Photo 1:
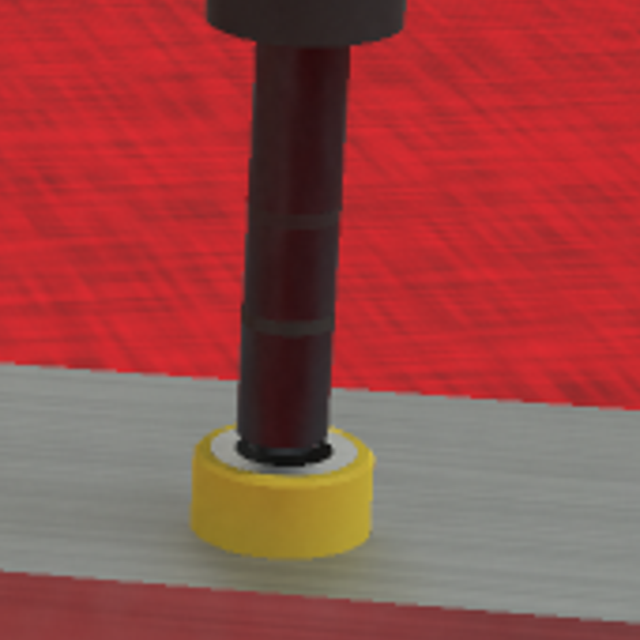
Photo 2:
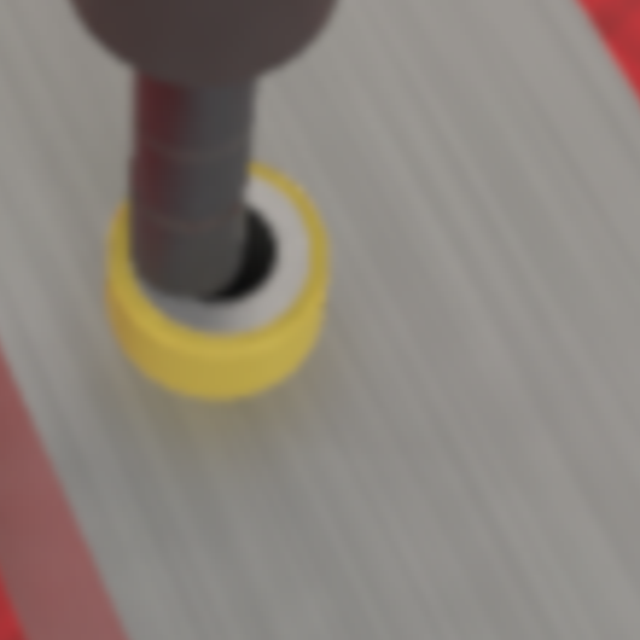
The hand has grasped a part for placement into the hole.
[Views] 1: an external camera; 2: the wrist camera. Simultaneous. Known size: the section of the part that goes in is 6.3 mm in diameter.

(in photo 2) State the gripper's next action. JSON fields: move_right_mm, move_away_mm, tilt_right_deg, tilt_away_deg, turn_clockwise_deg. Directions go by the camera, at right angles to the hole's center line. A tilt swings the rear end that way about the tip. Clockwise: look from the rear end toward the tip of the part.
{"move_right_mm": 1.9, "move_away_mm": 1.0, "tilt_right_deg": 0, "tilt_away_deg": 0, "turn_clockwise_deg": 0}
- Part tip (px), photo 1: (281, 444)
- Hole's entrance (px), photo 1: (283, 449)
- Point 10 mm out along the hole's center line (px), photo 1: (290, 312)
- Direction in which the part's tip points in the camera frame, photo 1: [-0.01, 0.91, 0.41]
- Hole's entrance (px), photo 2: (218, 249)
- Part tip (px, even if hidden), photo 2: (183, 254)
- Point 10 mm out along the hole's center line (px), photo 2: (225, 163)
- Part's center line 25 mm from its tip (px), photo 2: (198, 18)
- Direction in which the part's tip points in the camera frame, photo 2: [0.00, 0.62, 0.79]
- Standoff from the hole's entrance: 1.2 mm
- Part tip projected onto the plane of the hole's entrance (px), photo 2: (183, 263)
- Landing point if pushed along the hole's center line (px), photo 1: (280, 460)
